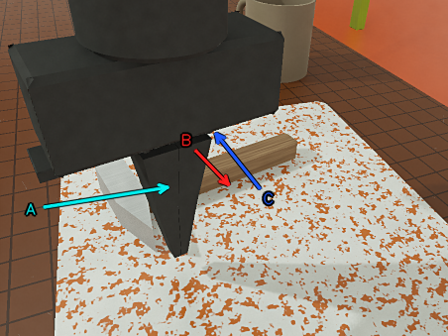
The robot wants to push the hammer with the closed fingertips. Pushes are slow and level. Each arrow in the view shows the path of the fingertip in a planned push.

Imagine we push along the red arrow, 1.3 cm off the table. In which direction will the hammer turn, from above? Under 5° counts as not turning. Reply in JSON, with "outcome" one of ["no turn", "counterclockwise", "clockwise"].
{"outcome": "clockwise"}
